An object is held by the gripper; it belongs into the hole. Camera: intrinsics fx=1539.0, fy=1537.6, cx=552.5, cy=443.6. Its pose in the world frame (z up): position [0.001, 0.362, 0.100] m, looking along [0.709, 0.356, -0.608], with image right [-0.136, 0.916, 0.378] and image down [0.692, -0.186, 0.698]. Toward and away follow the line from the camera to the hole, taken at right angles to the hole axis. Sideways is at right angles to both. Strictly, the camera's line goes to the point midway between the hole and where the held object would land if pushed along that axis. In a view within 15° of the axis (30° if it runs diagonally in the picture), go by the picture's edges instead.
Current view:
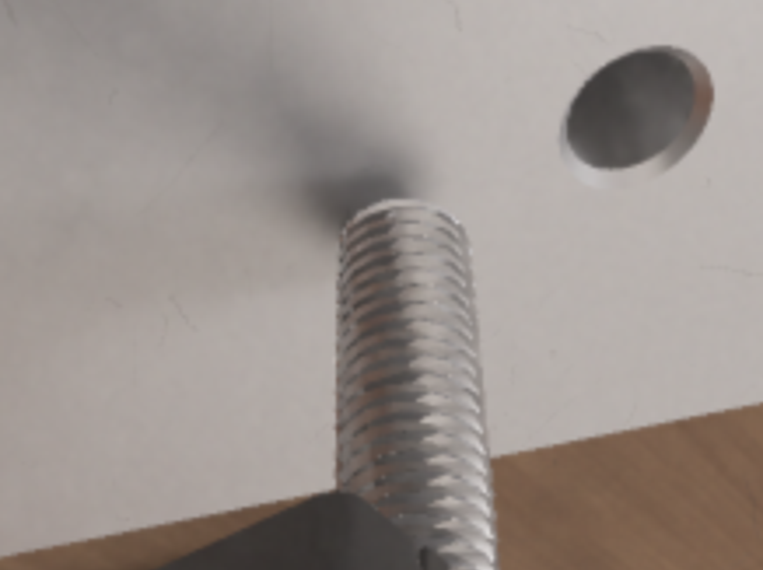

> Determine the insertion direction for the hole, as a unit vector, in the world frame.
[0.00, 0.00, -1.00]

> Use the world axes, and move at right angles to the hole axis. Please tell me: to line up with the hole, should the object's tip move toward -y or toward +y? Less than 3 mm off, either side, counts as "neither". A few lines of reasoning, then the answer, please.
Move to the right ≈ 15.7 mm, along [-0.53, 0.85, 0.00]
Move away from the viewer ≈ 3.4 mm, along [0.85, 0.53, 0.00]
y: 15.7 × 0.85 + 3.4 × 0.53 = 15.1 mm
So: +y

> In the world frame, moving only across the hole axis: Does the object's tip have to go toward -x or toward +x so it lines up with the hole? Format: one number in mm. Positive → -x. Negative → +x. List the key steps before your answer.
Move to the right ≈ 15.7 mm, along [-0.53, 0.85, 0.00]
Move away from the viewer ≈ 3.4 mm, along [0.85, 0.53, 0.00]
x: 15.7 × -0.53 + 3.4 × 0.85 = -5.4 mm
So: 5.4

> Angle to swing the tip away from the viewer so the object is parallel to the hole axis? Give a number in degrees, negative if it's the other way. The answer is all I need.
-9

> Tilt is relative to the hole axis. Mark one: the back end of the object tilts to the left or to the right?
left

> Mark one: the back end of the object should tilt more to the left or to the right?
right

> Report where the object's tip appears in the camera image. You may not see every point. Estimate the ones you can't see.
(404,248)

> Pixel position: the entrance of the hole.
(637,119)

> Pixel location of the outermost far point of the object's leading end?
(433,292)

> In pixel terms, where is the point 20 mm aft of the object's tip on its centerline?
(414,508)

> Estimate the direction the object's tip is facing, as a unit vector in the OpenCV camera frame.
[-0.09, -0.73, 0.68]

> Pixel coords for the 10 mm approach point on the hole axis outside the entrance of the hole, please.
(710,221)

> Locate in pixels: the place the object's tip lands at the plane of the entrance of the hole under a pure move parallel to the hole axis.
(391,224)
